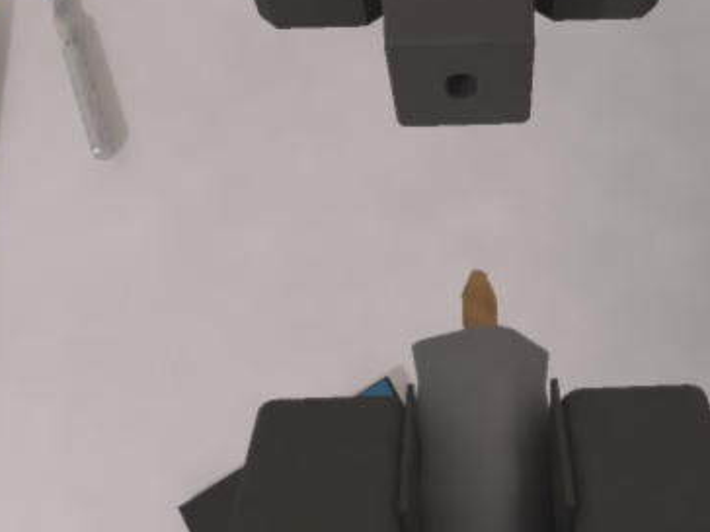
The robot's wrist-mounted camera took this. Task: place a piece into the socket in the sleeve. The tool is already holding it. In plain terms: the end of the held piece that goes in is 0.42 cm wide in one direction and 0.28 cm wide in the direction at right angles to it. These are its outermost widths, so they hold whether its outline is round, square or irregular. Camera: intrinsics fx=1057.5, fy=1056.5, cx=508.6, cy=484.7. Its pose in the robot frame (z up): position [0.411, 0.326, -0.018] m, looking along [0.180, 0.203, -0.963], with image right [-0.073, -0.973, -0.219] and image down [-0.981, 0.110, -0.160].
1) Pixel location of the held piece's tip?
(478, 273)
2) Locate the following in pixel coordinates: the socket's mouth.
(461, 87)
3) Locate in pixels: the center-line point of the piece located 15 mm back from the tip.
(484, 417)
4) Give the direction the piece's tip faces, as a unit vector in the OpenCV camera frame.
[-0.04, -0.97, 0.22]
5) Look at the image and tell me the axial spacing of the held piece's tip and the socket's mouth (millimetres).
22.6 mm
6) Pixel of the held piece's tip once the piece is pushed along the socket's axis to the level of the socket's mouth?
(470, 65)
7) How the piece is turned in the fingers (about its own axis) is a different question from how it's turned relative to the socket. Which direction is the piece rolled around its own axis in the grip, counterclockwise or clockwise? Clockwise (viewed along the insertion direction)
counterclockwise
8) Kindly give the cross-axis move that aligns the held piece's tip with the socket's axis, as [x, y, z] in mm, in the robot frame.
[0.0, 1.9, -3.7]
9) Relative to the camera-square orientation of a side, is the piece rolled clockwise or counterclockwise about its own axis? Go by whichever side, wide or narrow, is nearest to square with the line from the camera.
counterclockwise
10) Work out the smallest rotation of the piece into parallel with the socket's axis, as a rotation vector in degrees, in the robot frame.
[0, -3, -1]
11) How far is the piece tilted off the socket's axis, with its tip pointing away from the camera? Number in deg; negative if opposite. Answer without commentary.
3
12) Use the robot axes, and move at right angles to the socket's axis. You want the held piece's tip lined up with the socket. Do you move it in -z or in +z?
-z
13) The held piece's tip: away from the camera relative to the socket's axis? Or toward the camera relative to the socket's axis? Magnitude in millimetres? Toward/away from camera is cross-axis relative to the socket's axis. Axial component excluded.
toward, 4.0 mm
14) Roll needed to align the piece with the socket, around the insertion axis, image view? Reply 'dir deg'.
cw 29
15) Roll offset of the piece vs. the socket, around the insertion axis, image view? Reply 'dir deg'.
ccw 29
